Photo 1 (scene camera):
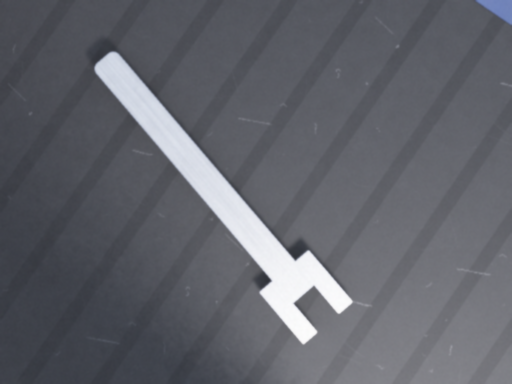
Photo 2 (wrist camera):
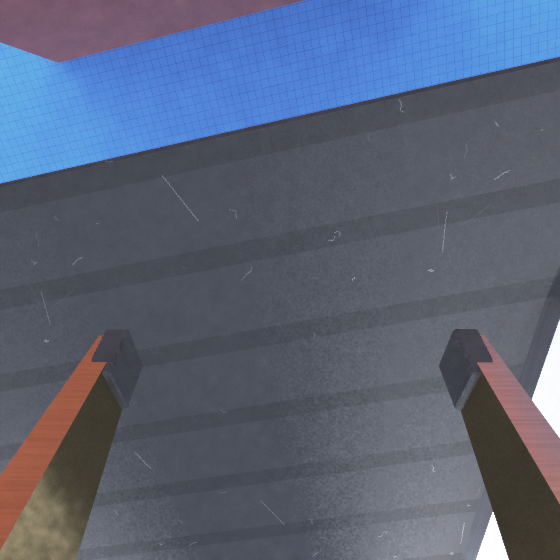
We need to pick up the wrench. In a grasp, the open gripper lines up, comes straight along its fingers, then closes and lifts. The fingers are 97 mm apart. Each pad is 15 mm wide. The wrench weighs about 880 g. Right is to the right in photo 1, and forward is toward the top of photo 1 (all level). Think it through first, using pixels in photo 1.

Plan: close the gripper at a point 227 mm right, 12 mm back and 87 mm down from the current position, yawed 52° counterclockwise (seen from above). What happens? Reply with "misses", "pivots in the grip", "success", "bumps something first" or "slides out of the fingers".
Open fingertips: (220, 128) and (232, 242)
Their height above the table: 4 mm
Way in: a finger hits the wrench at (248, 248).
Answer: bumps something first
